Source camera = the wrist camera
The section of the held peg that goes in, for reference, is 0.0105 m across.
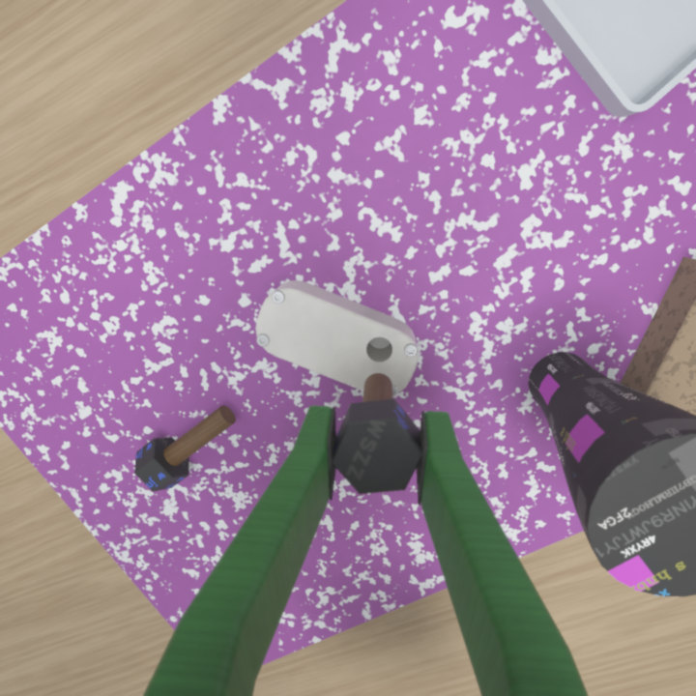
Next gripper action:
Move the held peg 0.005 m to the near side. Then push it straight in.
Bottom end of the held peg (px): (378, 386)
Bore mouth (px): (379, 349)
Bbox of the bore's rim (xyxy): [366, 337, 392, 362]
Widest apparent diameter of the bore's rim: 26 px
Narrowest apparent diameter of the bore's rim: 25 px
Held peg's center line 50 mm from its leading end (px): (376, 454)
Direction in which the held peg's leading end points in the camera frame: [0.07, -0.30, 0.95]
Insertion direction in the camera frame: [0.07, -0.30, 0.95]
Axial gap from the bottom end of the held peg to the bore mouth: 0.030 m
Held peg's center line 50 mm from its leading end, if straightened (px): (375, 454)
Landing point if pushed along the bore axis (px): (379, 359)
